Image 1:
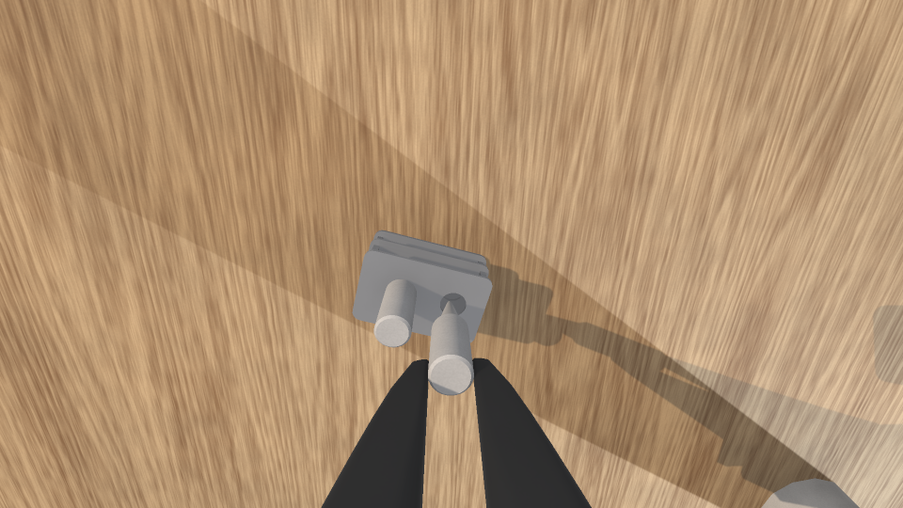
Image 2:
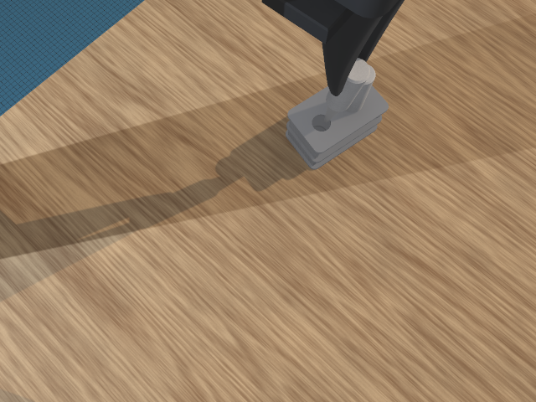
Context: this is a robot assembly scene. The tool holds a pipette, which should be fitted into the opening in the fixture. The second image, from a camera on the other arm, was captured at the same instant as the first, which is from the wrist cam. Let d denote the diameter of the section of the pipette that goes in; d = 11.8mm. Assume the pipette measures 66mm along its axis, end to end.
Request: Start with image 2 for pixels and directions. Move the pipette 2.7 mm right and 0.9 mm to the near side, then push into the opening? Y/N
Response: No. That move goes the wrong way. Swing the pipette's rear end 7° left and 2° to the far side, pivoting on its tip. Shift the pipette 2.7 mm left and 0.9 mm to the near side. Then push it straight in.
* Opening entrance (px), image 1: [453, 304]
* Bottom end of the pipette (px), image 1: [449, 303]
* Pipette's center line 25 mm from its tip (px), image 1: [449, 324]
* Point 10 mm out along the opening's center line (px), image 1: [453, 314]
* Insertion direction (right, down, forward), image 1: [-0.02, -0.36, 0.93]
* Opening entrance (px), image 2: [321, 122]
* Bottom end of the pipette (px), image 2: [326, 121]
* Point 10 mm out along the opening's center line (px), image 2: [323, 115]
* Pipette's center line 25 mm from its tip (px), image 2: [335, 104]
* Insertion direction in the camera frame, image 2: [-0.01, 0.29, 0.96]
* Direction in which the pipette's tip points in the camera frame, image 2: [-0.10, 0.22, 0.97]
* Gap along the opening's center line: 2.6 mm
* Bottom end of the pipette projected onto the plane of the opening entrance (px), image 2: [325, 122]
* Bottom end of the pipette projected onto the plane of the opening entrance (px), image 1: [449, 300]

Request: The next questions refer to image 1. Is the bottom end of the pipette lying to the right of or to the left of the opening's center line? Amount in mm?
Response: 1.8 mm left

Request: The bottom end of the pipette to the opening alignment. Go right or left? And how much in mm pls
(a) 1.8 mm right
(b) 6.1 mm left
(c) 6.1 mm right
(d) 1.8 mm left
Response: a

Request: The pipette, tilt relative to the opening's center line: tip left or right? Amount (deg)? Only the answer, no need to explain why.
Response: 0°
